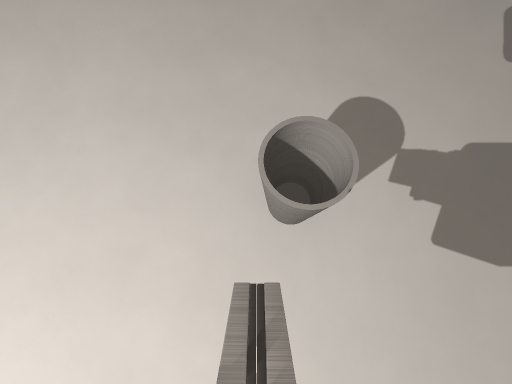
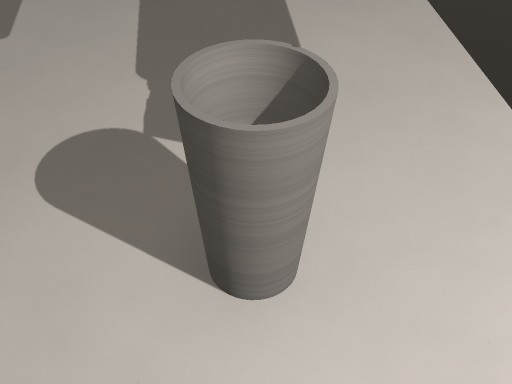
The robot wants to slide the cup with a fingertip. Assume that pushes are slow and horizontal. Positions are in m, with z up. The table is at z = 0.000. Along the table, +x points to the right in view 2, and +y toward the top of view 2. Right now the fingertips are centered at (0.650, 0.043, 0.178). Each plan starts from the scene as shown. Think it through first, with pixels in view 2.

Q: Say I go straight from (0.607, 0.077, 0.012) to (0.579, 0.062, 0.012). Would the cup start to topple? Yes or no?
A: Center of mass: (253, 186)
Path: (335, 231) to (279, 254)
The push is 0.012 m up, and the edge of the base is 0.022 m past the center of mass.
Tipping takes table friction over about 1.8, and most tables have less.
Answer: No

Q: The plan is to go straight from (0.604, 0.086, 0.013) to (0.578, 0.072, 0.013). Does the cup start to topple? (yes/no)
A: Center of mass: (253, 186)
Path: (326, 217) to (277, 237)
The push is 0.013 m up, and the edge of the base is 0.022 m past the center of mass.
Tipping takes table friction over about 1.7, and most tables have less.
Answer: no
